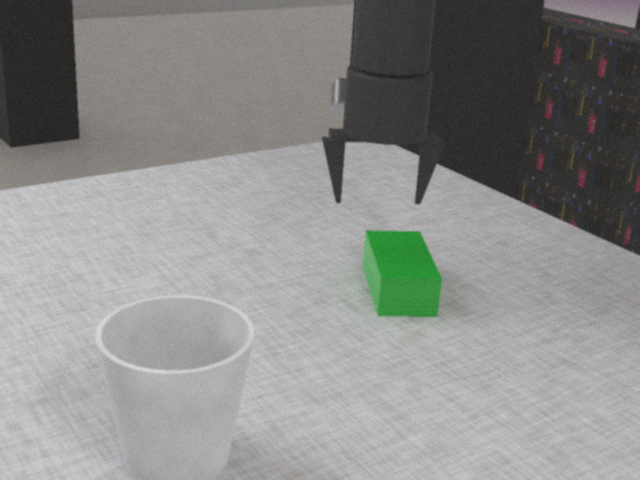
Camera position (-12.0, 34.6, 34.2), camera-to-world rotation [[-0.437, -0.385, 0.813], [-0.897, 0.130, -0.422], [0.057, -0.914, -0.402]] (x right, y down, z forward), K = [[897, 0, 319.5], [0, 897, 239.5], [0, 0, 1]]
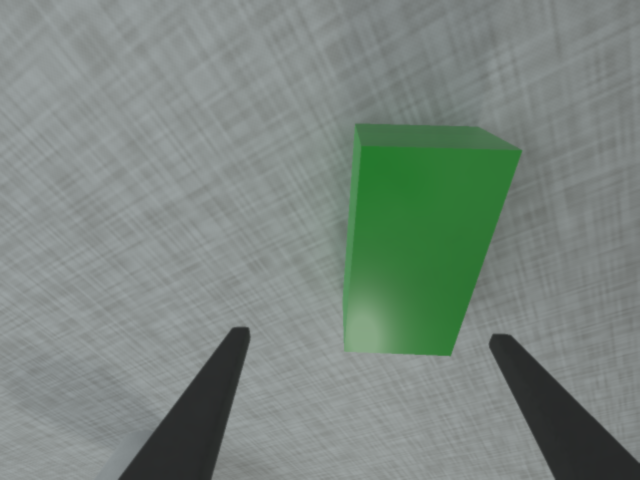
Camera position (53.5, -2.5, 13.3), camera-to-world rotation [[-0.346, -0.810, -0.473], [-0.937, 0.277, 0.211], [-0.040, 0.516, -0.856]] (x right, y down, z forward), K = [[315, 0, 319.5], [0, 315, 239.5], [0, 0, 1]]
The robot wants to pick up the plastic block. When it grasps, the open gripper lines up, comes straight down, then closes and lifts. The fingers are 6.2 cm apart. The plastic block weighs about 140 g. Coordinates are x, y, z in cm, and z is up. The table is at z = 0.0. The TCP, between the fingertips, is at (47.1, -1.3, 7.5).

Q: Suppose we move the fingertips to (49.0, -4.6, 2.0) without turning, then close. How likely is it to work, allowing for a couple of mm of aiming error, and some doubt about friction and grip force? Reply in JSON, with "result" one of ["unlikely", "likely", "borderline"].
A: {"result": "likely"}

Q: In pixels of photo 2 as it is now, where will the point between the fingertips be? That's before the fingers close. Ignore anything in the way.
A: (429, 162)

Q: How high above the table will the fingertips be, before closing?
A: 2.0 cm
